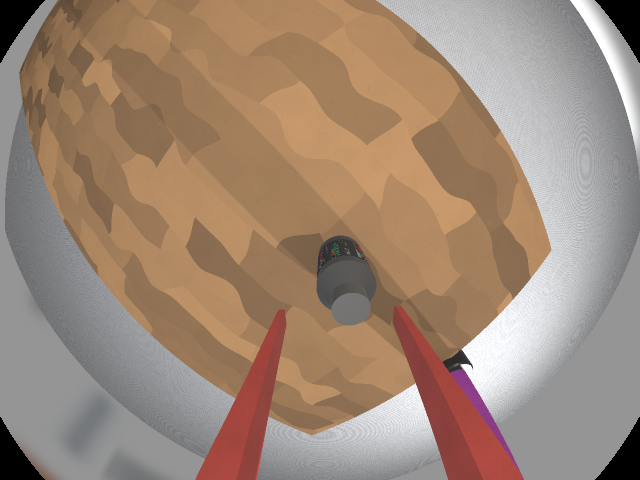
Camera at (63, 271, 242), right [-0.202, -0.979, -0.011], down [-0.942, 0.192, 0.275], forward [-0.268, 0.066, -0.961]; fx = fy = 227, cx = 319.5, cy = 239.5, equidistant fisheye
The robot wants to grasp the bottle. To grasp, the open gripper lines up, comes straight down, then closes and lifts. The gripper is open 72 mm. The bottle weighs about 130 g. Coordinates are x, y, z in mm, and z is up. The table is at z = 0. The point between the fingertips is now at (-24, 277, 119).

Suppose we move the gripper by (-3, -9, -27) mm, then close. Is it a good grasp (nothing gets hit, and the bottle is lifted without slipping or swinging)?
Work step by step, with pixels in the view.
Open fingertips: (303, 298) and (395, 295)
Their height above the table: 93 mm
Way in: clear.
The fingers overlap it by 16 mm from their tips.
Width at the pads: 27 mm
Once gripped, the pads press on it head-on.
Weight: about 130 g
Center of mass: (343, 273), 1 mm horizontally from the middle of where it's gripped
The pads can hold that.
Answer: Yes.

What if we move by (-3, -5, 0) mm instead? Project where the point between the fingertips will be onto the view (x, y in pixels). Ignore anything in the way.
(348, 318)

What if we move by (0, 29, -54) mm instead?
(303, 286)

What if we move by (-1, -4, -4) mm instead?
(345, 313)

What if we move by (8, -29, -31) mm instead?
(373, 277)
